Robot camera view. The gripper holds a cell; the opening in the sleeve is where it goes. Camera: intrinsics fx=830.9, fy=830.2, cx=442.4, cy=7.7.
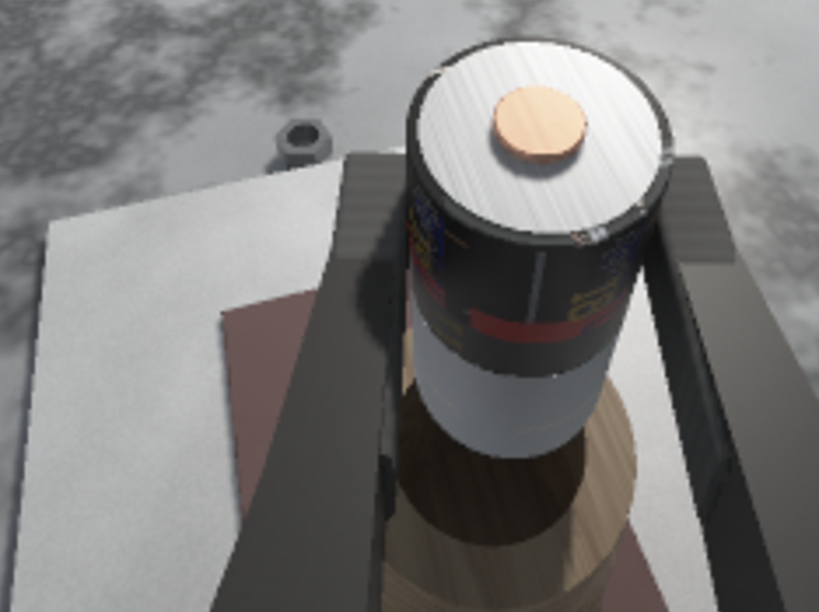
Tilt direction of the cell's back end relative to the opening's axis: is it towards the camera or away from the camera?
Towards
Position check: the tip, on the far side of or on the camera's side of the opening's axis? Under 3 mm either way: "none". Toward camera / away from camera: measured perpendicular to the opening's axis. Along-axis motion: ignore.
Far side
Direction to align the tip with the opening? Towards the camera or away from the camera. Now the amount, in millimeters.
Towards, 4.9 mm
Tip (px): [507, 358]
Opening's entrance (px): [488, 438]
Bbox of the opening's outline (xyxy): [391, 348, 586, 546]
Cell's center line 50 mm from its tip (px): [538, 127]
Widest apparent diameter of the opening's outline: 201 px
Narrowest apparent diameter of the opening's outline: 192 px
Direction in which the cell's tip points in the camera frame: [-0.01, 0.73, 0.68]
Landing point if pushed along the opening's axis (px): [503, 406]
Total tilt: 6.2°
